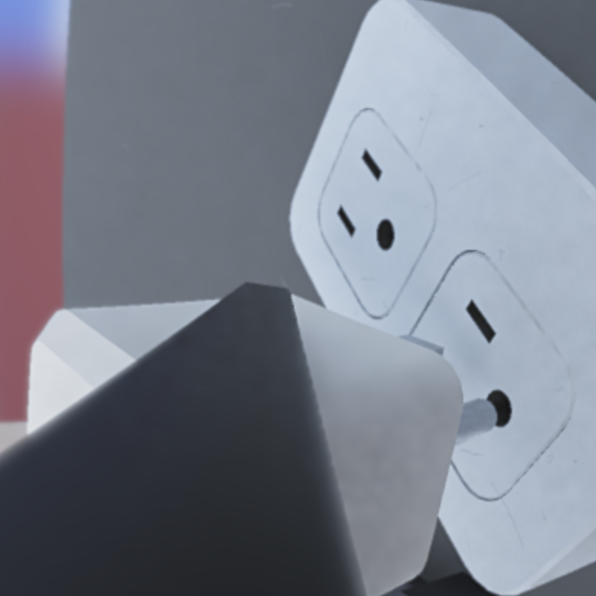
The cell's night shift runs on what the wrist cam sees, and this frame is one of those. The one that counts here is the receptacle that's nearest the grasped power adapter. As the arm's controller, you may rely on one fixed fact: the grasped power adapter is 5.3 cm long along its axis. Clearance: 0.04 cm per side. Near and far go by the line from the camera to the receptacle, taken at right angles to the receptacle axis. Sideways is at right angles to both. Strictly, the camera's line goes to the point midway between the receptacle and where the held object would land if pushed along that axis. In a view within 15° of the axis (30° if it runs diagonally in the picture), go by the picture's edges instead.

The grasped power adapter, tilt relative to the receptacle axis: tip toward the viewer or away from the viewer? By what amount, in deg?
Away, 15°

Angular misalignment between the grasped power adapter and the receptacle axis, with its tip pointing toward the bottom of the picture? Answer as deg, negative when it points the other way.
-5

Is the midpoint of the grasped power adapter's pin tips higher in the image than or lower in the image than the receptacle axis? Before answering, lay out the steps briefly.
Tip at [447, 400], receptacle at [478, 377]
Gap along the axis ≈ 6.9 mm
Pushed straight in, it lands at [485, 393]
Its miss has a component of 17.1 px toward the bottom of the picture
Scale that way ≈ 6.93 px/mm
Offset = 17.1 / 6.93 = 2.5 mm
Answer: Lower

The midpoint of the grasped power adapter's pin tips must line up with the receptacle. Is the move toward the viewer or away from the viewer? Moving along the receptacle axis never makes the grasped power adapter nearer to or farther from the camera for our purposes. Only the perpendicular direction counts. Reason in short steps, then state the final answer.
Tip at [447, 400], receptacle at [478, 377]
Gap along the axis ≈ 6.9 mm
Pushed straight in, it lands at [485, 393]
Its miss has a component of 5.4 px toward the viewer
Scale that way ≈ 4.64 px/mm
Offset = 5.4 / 4.64 = 1.2 mm
Answer: Away

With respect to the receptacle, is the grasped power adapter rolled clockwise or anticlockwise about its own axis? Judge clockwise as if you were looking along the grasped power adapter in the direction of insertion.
Anticlockwise

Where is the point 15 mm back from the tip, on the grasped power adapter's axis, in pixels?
[374, 424]

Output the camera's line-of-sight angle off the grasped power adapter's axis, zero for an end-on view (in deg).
38°

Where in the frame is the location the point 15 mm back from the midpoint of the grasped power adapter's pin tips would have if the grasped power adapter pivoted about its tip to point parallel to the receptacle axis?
[353, 415]

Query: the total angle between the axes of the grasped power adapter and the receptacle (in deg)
16°

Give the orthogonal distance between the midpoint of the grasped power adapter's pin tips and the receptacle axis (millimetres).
2.7 mm
